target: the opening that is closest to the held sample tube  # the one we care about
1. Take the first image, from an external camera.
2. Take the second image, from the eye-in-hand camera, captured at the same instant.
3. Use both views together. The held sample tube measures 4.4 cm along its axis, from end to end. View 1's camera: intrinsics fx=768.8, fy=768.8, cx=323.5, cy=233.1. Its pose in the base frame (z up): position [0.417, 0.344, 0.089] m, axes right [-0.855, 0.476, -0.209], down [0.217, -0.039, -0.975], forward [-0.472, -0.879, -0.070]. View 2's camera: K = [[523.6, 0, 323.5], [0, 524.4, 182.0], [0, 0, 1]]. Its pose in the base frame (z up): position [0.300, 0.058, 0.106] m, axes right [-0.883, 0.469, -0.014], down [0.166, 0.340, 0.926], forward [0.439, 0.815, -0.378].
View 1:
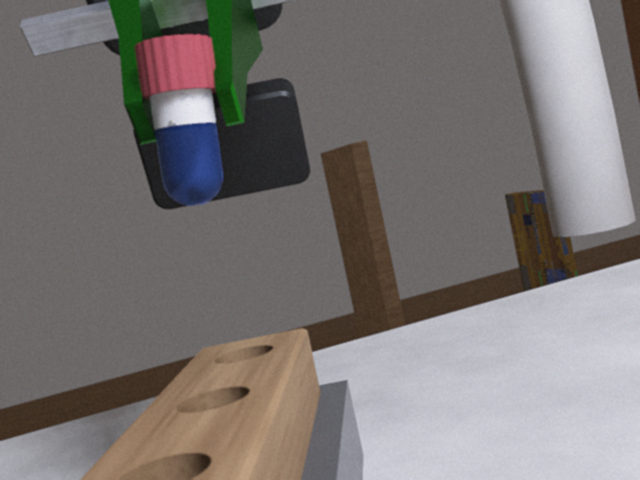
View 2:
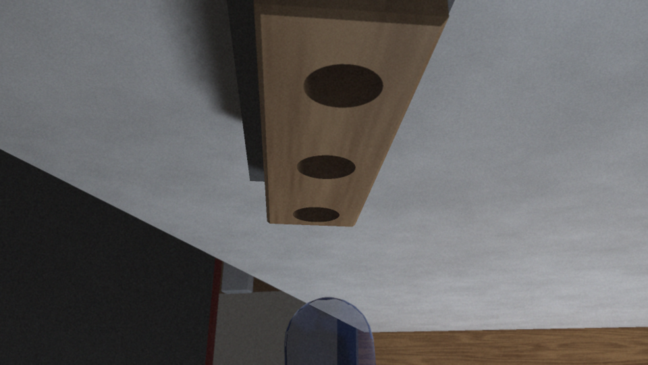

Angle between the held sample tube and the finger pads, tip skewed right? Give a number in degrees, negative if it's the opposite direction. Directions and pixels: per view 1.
-4.5
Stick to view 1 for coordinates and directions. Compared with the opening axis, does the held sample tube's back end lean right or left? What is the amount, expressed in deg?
4.5 degrees right
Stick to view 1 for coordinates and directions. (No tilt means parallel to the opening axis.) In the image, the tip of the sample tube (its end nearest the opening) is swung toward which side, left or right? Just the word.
left
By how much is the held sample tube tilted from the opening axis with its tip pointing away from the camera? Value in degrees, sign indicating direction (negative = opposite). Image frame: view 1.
+0.8
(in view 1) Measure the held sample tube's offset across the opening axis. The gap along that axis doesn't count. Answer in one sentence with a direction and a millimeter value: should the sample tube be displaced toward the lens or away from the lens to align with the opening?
It should be displaced 4.2 mm away from the lens.
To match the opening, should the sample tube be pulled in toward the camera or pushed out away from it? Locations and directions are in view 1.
Pushed out
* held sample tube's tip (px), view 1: (196, 205)
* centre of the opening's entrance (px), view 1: (244, 354)
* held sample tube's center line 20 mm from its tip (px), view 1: (186, 131)
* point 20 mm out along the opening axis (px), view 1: (228, 284)
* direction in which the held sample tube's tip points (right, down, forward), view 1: [0.13, 0.99, 0.07]
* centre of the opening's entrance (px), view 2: (343, 87)
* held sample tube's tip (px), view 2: (325, 298)
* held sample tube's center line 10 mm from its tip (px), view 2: (329, 354)
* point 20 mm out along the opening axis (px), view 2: (343, 174)
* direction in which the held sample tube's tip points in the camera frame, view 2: [-0.06, -0.92, 0.38]
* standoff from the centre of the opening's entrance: 43.4 mm
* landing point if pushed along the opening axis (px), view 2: (328, 98)
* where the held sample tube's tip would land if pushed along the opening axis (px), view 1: (231, 360)
